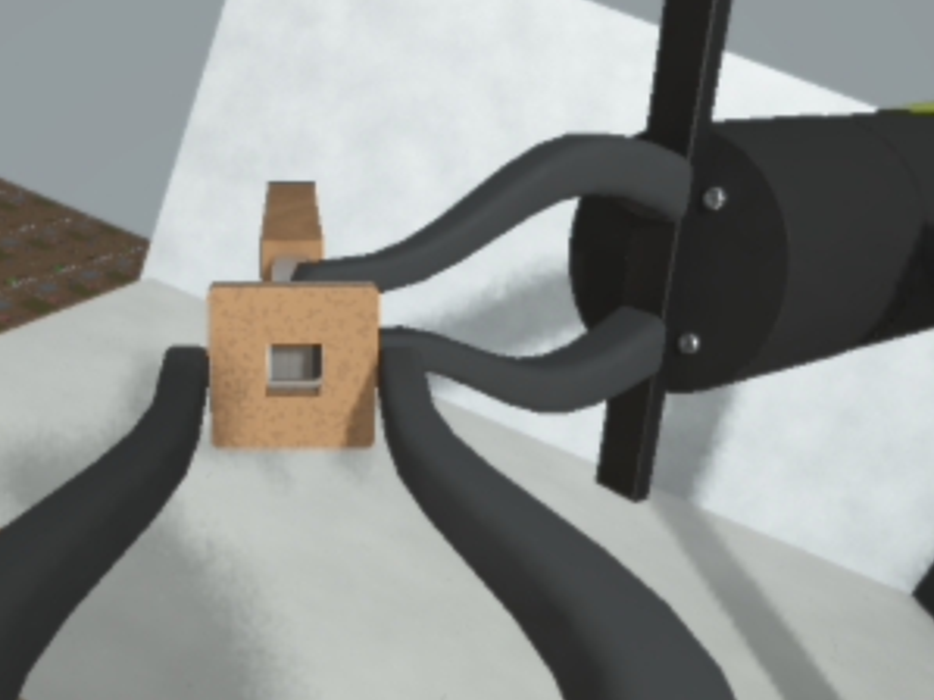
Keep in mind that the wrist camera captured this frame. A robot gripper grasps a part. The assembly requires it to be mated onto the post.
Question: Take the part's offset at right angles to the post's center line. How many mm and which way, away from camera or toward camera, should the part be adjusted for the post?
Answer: 1.7 mm away from the camera.
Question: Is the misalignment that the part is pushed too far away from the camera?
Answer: No
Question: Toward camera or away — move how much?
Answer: 1.7 mm away from the camera.
